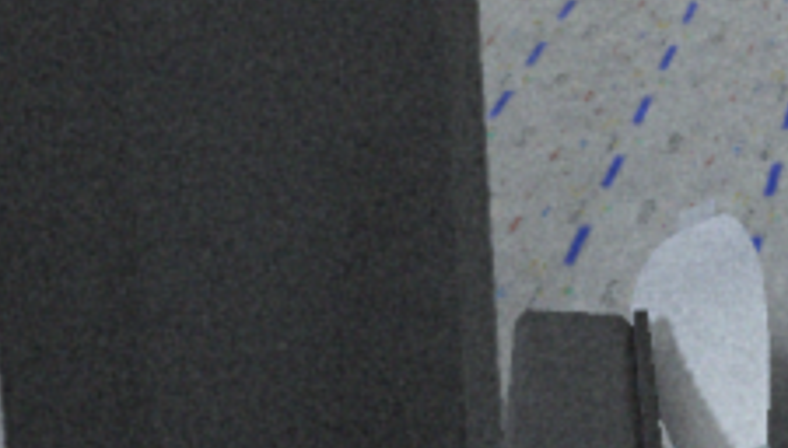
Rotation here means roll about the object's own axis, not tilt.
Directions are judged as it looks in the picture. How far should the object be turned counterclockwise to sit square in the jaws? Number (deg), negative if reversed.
-28
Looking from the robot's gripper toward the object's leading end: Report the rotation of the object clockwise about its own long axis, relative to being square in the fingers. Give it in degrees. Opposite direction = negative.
-28
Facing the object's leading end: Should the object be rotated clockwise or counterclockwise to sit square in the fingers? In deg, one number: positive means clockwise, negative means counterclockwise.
-28
